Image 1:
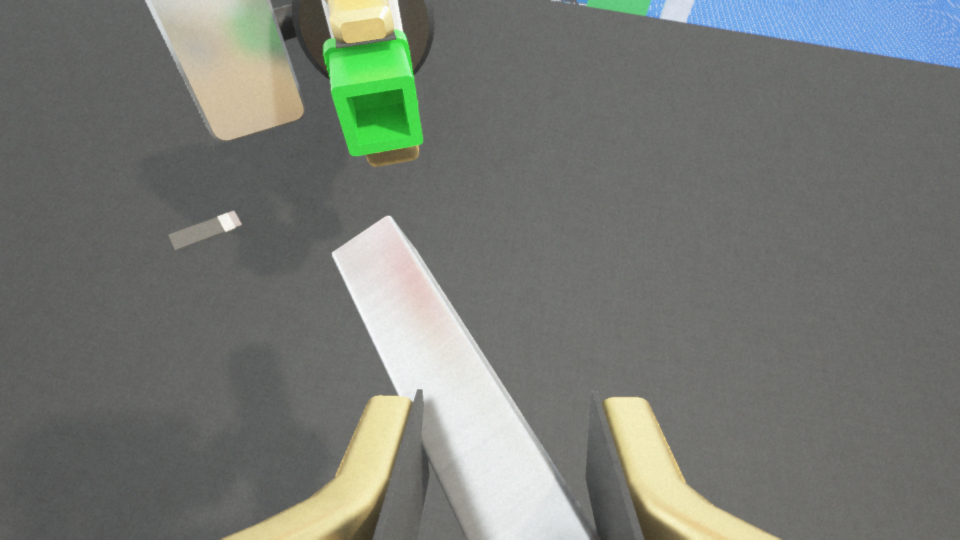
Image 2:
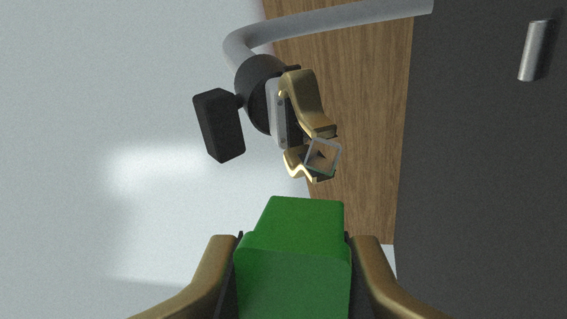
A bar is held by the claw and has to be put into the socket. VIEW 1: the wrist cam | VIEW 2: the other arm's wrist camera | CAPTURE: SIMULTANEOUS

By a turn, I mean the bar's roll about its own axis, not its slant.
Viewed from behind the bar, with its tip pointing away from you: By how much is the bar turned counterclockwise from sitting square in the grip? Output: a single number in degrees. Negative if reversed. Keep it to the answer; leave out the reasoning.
17
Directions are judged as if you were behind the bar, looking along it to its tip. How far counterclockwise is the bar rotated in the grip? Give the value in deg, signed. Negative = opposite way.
17
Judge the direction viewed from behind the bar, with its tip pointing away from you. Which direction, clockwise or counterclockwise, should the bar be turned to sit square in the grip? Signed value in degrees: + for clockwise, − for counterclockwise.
17
